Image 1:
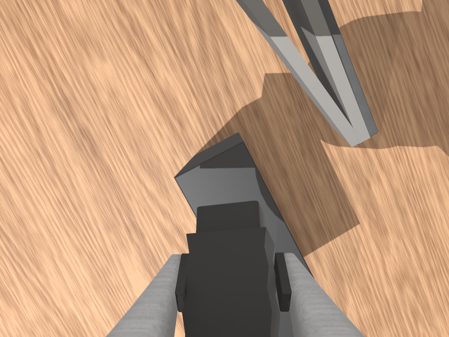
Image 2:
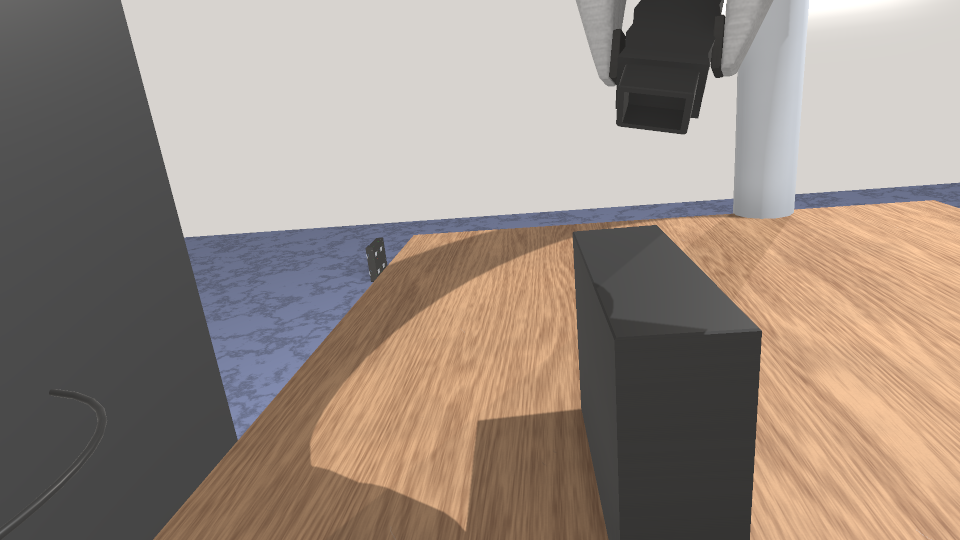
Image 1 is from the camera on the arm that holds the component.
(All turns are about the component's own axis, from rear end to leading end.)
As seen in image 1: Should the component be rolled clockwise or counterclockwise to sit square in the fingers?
Clockwise
